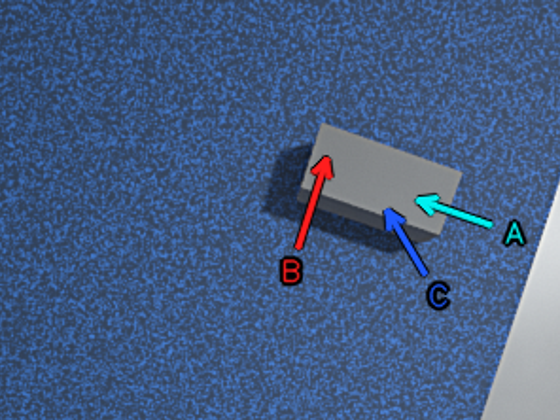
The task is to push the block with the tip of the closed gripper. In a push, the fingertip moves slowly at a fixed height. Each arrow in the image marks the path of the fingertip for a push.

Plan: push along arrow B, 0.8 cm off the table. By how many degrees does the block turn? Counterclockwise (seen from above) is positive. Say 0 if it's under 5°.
-38
